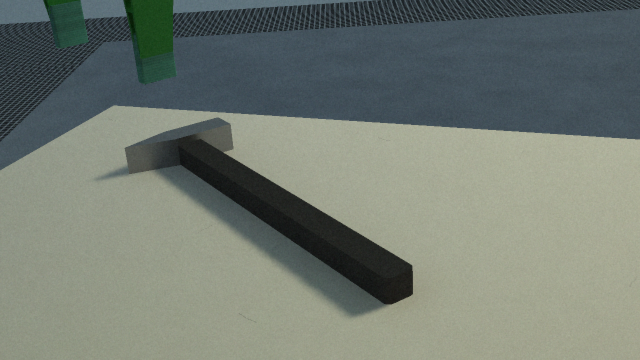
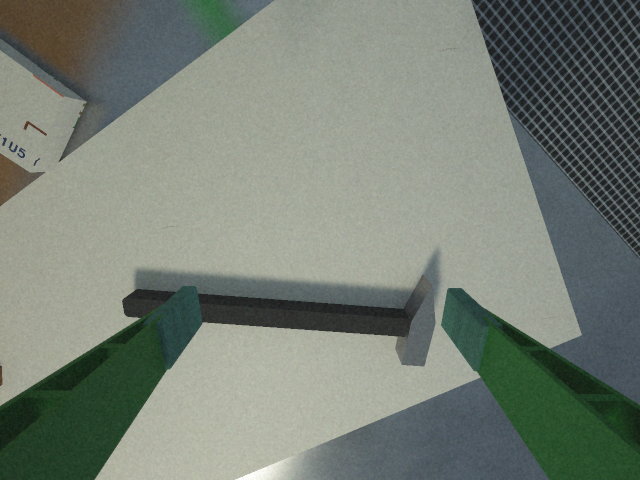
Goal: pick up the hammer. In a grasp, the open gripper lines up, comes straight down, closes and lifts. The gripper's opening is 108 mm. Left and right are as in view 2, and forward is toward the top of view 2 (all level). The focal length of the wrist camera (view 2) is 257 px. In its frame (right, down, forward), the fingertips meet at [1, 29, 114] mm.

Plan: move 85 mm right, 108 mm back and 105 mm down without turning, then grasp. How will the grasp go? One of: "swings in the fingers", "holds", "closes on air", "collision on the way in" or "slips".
holds
